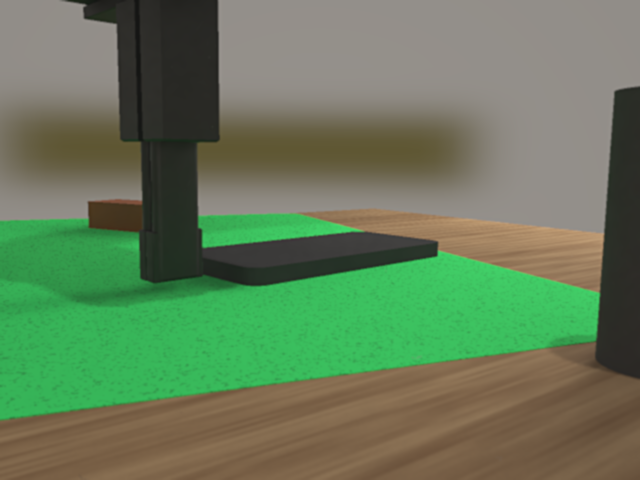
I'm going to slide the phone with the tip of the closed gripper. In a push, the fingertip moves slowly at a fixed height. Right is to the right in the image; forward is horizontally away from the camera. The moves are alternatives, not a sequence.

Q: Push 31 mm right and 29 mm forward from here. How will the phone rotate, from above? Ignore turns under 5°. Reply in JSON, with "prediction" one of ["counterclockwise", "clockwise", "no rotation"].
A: {"prediction": "no rotation"}

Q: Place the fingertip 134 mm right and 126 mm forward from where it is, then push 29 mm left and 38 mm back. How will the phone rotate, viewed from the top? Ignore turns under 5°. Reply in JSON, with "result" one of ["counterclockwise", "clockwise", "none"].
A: {"result": "clockwise"}

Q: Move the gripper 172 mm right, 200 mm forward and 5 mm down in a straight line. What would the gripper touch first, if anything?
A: The phone

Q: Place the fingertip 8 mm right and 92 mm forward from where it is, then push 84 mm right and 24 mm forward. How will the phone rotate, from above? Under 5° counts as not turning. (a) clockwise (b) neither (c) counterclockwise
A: a

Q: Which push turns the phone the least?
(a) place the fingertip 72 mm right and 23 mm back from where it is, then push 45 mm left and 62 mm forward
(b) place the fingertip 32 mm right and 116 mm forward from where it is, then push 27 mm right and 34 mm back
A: (b)

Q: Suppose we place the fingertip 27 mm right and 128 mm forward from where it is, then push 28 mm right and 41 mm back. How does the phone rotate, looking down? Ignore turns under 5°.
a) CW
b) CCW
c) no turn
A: c
